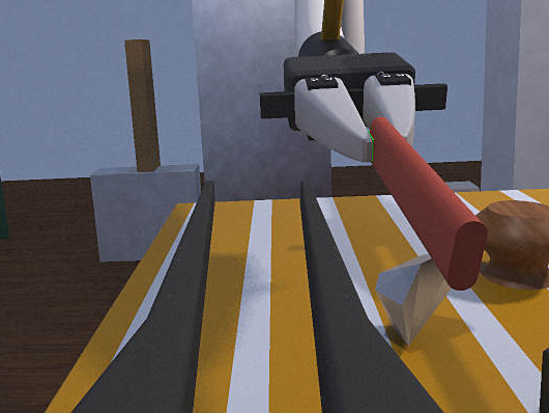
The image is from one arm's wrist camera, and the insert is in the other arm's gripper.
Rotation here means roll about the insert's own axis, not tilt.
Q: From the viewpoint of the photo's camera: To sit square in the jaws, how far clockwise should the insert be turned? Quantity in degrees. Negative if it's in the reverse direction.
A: -6
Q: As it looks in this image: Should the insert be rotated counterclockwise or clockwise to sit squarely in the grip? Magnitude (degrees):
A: 6° counterclockwise
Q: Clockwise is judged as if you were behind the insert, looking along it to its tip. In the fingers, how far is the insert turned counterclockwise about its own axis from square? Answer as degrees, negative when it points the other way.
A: 6
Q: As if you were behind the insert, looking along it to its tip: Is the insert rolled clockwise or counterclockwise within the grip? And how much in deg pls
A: 6° counterclockwise
